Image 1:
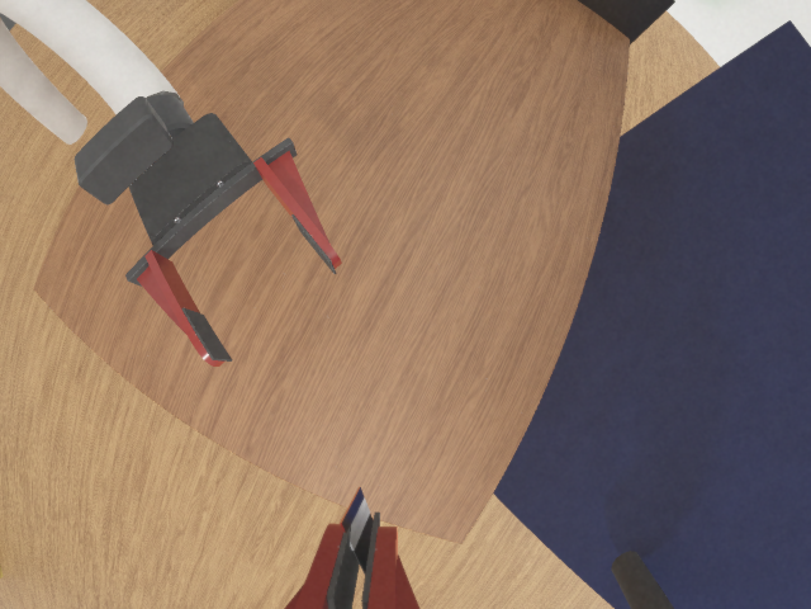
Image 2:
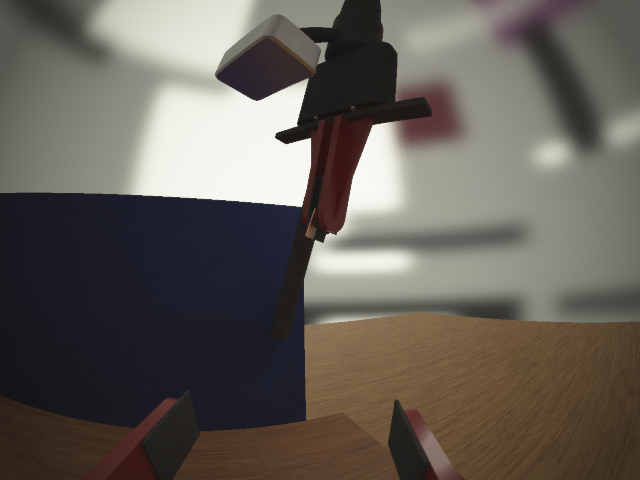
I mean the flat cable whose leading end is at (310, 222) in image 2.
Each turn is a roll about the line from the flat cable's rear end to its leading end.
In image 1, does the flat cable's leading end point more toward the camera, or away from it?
Toward

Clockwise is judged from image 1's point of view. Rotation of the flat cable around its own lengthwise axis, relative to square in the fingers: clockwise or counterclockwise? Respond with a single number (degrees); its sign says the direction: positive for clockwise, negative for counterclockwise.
9

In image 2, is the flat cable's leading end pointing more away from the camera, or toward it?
Toward

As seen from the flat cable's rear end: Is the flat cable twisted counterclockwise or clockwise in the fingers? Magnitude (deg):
Counterclockwise, 9 deg
